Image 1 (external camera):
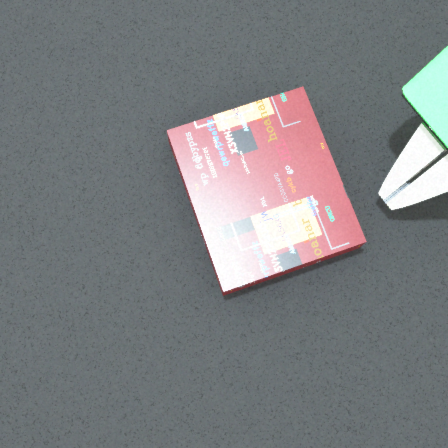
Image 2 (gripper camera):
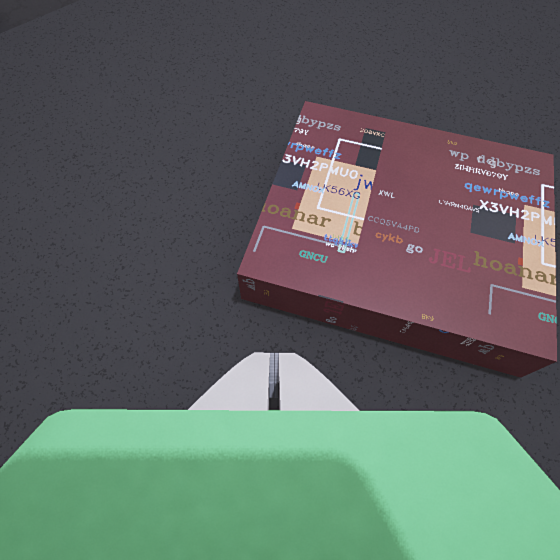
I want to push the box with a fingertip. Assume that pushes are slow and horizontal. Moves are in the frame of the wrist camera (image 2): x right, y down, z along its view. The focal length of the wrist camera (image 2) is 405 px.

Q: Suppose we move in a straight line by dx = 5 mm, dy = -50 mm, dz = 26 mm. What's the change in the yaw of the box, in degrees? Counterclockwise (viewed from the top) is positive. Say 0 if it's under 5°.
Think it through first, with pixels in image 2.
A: The push goes from (274, 359) to (287, 234).
In image 2, it goes mostly up.
The center of mass is at (401, 224). Projected to the push's height, it's at (404, 219).
The push's line passes left of the center of mass.
Pushing up, left of the center of mass, turns it clockwise.
Answer: -17
